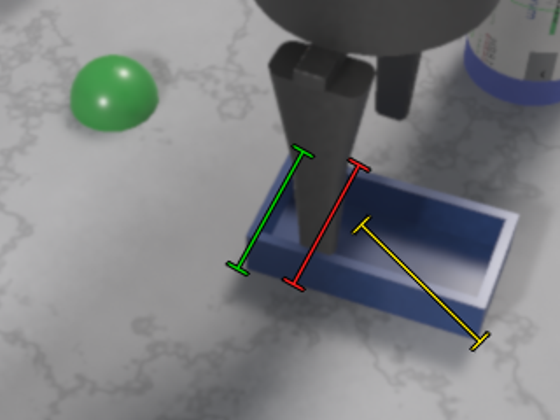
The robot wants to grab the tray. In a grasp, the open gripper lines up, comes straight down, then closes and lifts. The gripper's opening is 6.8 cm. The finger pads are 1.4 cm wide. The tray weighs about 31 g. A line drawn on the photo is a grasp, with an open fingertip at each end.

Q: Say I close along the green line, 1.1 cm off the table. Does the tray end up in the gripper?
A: Yes
